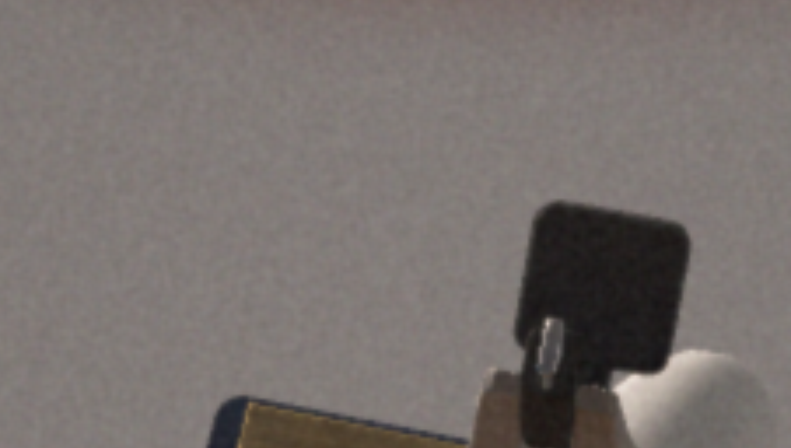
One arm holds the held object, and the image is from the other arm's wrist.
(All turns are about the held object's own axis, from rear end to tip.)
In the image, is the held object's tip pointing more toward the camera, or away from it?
toward
